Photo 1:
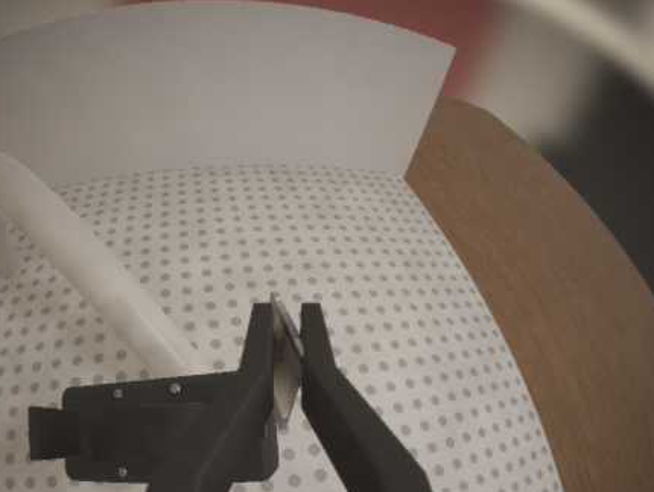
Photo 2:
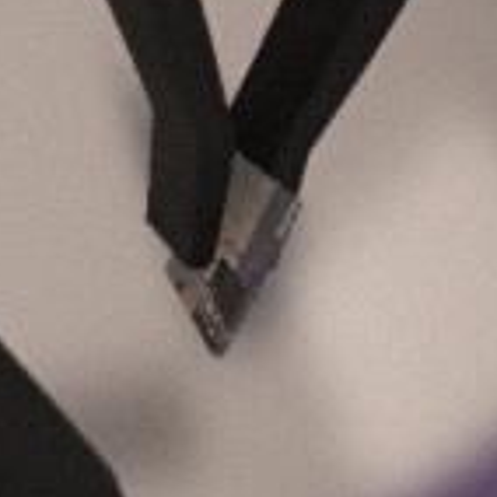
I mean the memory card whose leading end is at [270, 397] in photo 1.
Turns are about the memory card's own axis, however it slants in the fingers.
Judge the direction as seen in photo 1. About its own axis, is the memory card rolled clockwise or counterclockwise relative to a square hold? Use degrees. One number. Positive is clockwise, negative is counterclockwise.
-18
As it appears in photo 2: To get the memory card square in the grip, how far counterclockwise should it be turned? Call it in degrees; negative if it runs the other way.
18
